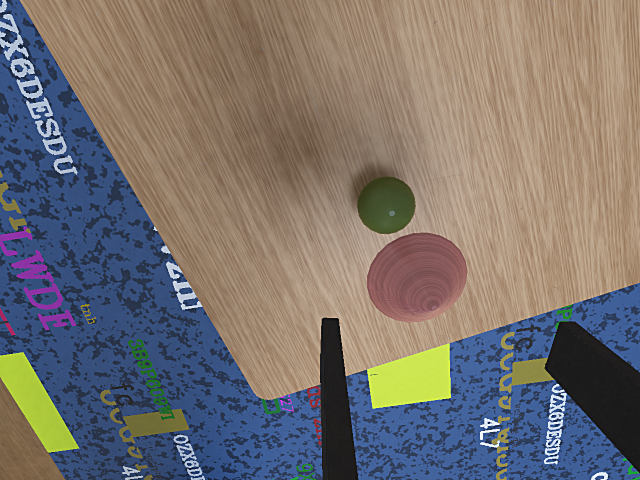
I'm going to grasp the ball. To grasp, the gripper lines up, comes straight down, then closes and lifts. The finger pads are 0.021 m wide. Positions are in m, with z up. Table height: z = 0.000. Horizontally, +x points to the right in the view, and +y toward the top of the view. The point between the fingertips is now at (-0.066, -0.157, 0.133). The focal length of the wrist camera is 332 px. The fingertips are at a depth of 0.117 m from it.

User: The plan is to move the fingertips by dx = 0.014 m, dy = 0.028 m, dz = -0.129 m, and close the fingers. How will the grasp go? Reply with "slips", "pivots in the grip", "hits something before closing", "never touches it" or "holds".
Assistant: holds
